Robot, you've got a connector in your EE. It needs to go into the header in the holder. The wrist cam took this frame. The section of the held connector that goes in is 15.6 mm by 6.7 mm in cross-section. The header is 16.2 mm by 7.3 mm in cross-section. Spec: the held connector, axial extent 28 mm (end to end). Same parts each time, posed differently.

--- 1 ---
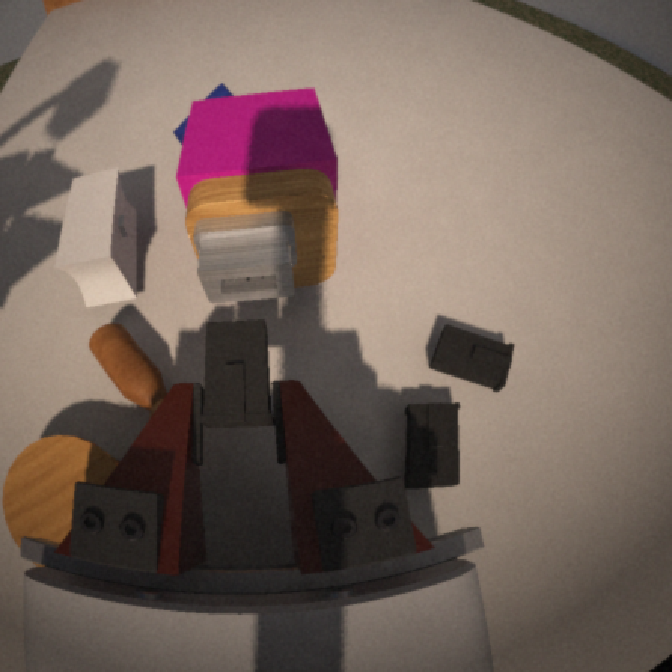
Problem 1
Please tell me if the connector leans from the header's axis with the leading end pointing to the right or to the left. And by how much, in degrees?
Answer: 1 degree right
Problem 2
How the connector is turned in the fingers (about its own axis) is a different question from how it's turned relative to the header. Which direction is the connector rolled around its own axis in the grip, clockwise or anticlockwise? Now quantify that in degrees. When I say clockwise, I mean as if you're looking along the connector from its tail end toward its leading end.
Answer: 6 degrees anticlockwise
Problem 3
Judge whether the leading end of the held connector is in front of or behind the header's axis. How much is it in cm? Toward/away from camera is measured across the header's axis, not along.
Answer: 0.34 cm behind
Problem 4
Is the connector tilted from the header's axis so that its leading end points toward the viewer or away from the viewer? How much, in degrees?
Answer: 4 degrees toward
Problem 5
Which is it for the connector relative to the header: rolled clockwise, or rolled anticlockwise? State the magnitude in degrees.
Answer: 1 degree anticlockwise

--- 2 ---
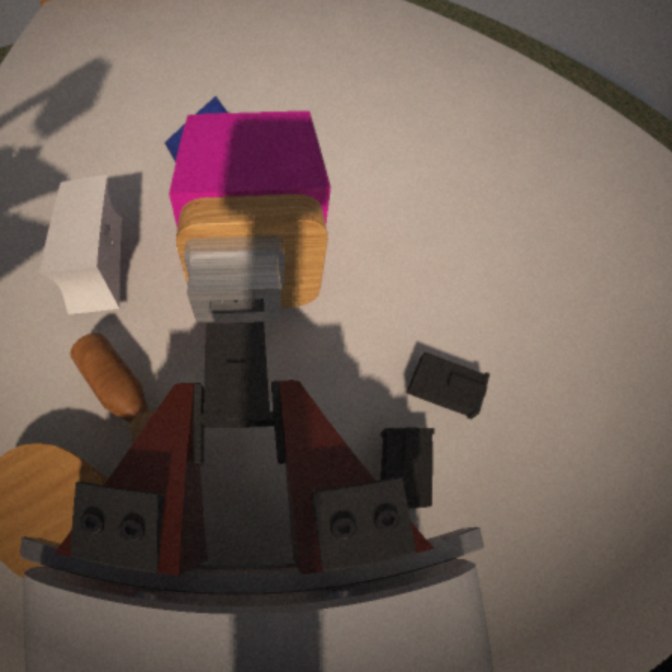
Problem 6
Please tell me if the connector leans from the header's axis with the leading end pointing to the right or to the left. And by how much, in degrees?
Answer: 0 degrees
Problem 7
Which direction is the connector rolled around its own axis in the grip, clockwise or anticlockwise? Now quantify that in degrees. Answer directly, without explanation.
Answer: 0 degrees
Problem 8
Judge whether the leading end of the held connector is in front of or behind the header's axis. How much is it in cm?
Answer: 0.00 cm
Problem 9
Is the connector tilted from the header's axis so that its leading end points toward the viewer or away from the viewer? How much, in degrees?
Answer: 0 degrees
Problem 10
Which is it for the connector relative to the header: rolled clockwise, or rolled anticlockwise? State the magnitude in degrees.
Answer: 0 degrees

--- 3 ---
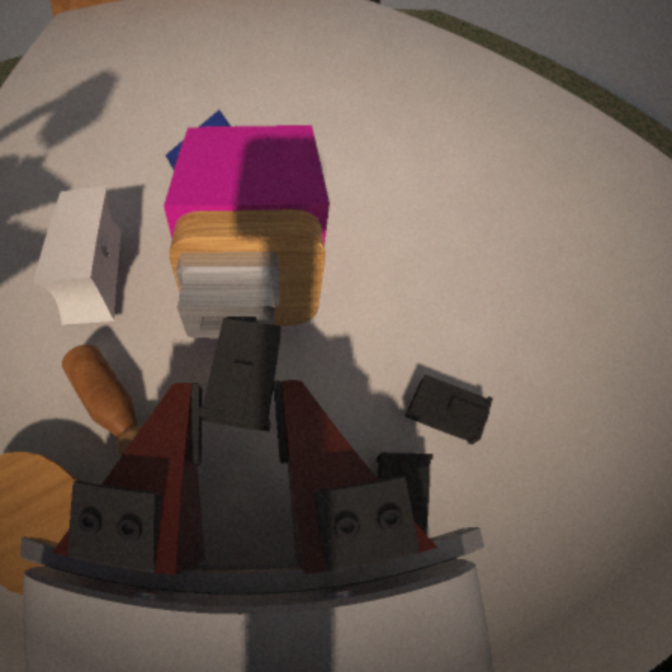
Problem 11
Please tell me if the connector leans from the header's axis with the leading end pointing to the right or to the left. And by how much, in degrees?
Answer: 9 degrees right
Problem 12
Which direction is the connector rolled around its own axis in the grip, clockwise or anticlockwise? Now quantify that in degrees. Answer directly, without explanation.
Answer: 1 degree anticlockwise
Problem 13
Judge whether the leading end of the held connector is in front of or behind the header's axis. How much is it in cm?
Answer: 0.15 cm in front
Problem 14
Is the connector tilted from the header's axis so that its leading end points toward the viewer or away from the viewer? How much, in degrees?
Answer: 7 degrees toward
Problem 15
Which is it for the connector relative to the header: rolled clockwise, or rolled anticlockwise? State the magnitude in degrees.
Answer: 0 degrees

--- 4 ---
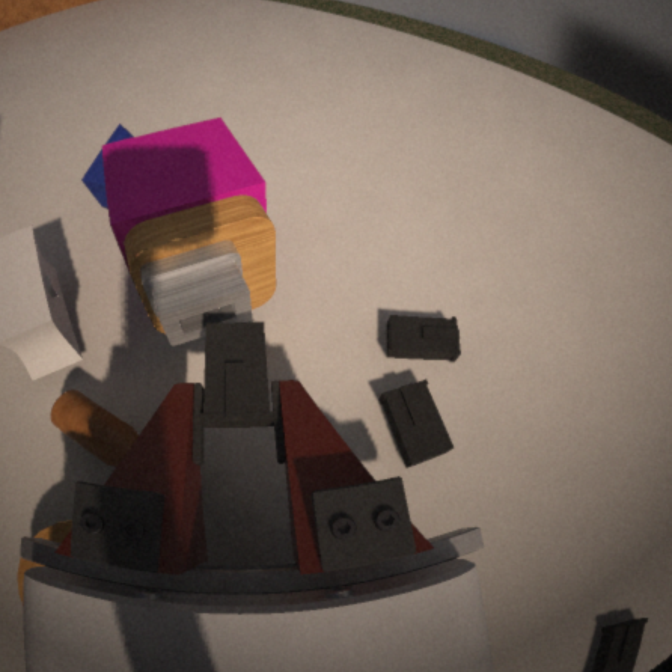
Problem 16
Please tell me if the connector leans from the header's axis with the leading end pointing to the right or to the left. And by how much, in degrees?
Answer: 20 degrees right
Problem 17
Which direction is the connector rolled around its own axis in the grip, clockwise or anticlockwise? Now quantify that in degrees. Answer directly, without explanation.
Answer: 0 degrees
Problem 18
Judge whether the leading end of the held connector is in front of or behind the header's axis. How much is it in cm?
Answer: 0.07 cm behind
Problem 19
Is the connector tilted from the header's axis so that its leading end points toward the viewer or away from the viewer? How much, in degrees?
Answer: 0 degrees
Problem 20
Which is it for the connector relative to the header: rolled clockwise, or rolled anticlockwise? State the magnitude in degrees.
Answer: 0 degrees

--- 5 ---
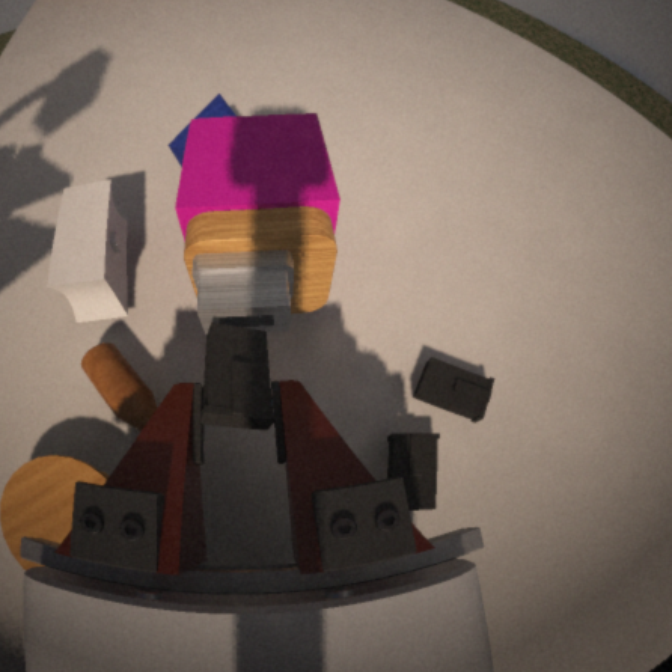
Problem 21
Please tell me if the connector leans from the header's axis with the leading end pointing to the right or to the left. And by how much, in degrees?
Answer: 0 degrees
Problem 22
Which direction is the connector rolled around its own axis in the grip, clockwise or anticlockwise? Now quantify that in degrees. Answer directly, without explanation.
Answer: 19 degrees clockwise
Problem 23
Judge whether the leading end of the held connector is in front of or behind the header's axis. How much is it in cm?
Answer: 0.07 cm in front
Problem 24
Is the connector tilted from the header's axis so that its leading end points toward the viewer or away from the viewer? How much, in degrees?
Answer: 12 degrees away
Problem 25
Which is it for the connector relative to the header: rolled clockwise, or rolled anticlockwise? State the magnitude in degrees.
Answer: 20 degrees clockwise

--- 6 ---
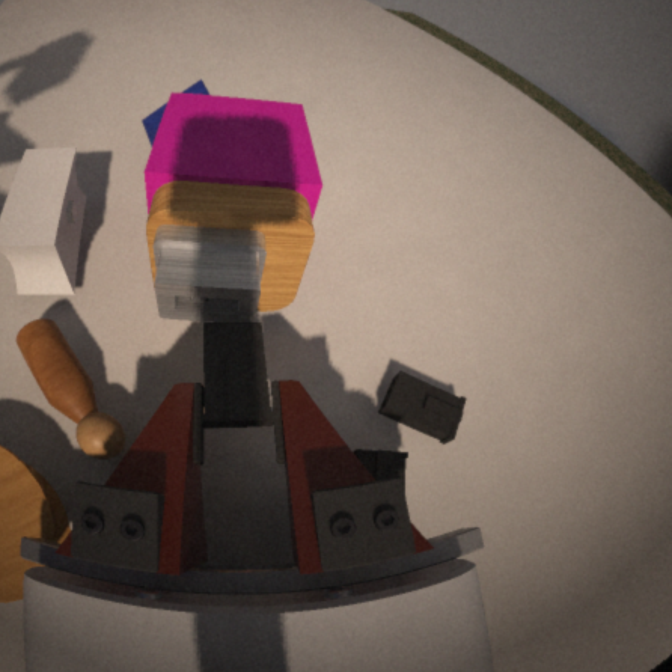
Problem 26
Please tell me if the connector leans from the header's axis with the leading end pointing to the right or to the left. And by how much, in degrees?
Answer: 2 degrees left
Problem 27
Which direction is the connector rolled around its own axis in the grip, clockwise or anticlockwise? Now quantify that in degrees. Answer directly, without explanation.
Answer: 7 degrees clockwise
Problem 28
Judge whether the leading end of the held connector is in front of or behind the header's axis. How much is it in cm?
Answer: 1.04 cm behind
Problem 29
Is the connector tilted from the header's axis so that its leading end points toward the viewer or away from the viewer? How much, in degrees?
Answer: 0 degrees
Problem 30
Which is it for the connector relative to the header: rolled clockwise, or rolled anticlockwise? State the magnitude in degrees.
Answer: 2 degrees anticlockwise
